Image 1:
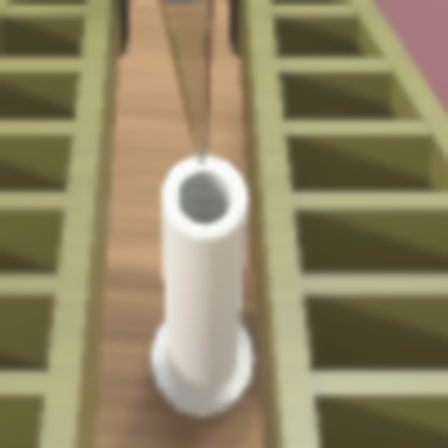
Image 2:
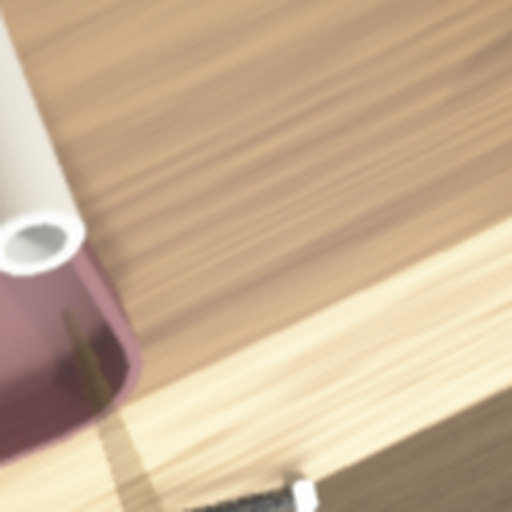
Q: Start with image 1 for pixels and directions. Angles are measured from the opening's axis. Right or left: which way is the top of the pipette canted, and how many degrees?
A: Left, 2 degrees

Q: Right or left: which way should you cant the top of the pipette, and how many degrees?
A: Right, 2 degrees

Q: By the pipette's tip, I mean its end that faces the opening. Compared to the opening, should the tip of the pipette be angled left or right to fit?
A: Left.

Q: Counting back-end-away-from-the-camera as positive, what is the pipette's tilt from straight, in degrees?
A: -5 degrees

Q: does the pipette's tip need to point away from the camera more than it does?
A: no
